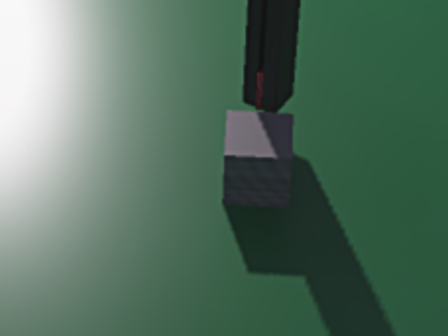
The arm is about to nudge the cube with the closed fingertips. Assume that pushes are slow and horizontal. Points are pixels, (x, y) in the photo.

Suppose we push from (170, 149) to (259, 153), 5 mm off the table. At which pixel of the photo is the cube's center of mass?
(257, 158)

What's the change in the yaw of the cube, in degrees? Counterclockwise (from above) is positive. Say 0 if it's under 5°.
-47
